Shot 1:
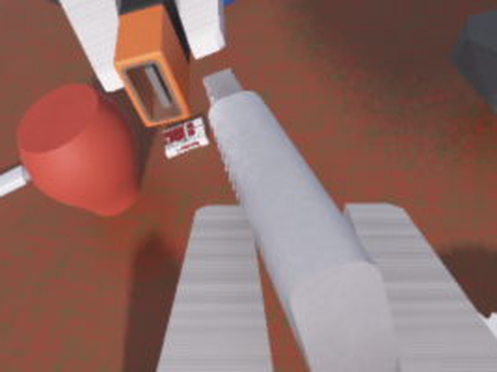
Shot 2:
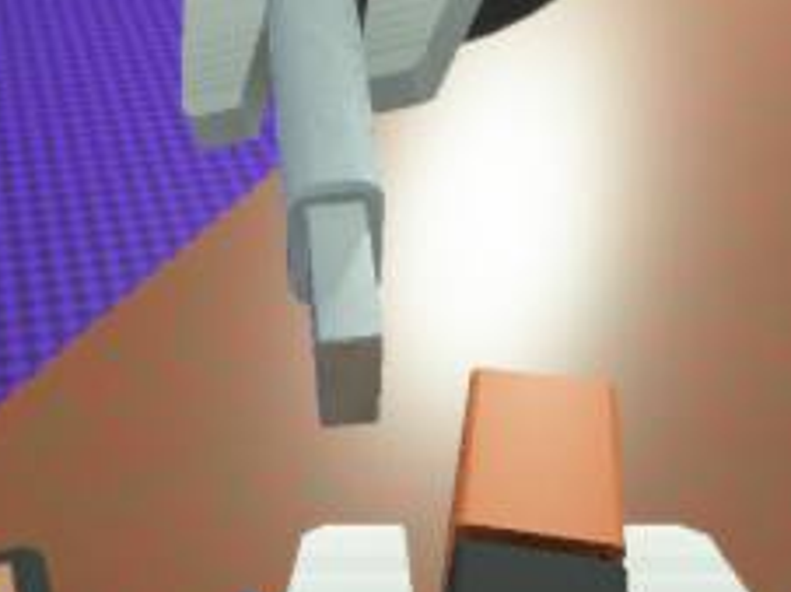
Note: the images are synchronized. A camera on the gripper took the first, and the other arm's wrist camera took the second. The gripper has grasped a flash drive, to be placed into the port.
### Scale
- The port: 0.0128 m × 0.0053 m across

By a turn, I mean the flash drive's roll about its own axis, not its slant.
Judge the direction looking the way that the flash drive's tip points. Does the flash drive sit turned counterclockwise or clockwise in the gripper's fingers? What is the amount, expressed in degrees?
18° counterclockwise
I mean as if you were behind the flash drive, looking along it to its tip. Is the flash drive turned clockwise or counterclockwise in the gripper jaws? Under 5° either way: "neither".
Counterclockwise
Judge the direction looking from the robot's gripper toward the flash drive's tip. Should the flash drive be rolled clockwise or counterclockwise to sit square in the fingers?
Clockwise
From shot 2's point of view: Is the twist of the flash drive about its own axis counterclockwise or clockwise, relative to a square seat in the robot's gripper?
Clockwise
